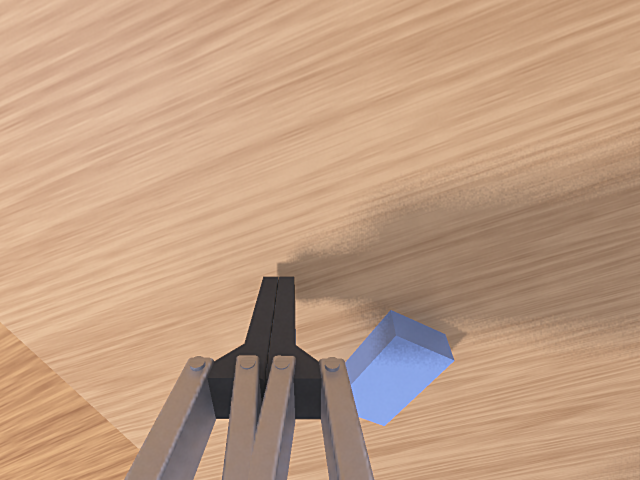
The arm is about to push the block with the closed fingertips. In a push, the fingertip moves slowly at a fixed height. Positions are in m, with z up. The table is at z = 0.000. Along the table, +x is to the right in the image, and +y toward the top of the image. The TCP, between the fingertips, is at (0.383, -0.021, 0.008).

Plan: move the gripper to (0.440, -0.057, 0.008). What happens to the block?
It slides, and turns clockwise by about 45° (seen from above).
